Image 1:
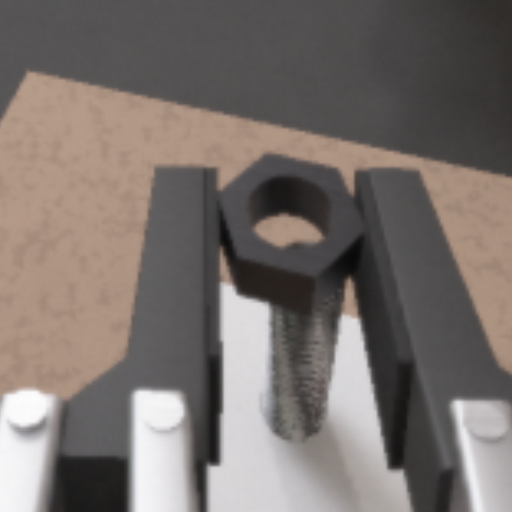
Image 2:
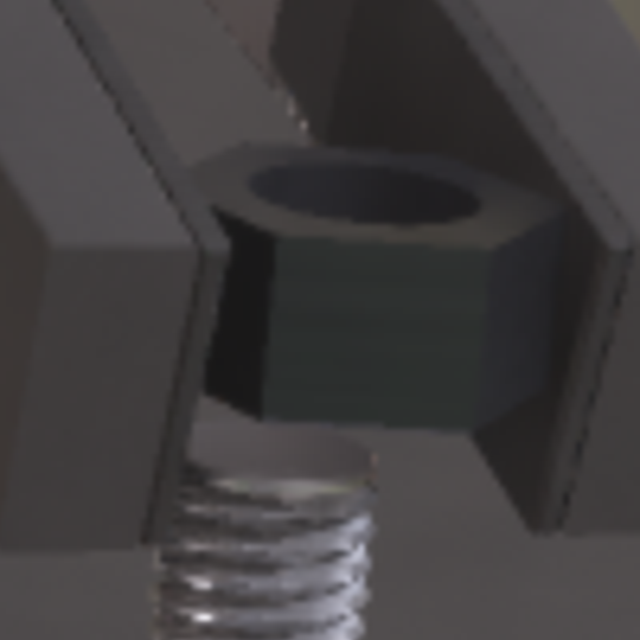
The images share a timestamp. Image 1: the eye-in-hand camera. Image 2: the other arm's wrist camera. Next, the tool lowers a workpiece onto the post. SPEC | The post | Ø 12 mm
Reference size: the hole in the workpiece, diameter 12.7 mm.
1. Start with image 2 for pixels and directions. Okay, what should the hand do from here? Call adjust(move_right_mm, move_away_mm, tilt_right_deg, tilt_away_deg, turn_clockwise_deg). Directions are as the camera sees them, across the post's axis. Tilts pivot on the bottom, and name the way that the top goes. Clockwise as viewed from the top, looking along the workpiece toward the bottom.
adjust(-3.6, -0.5, 0, 0, 0)
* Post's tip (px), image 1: [308, 272]
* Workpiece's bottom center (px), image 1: [286, 250]
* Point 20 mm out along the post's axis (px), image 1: [317, 193]
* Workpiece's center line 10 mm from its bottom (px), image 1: [290, 211]
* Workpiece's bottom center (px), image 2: [345, 378]
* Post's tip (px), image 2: [272, 449]
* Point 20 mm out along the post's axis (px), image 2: [306, 86]
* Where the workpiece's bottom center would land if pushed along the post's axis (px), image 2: [338, 453]
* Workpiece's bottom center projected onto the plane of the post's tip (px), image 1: [285, 266]
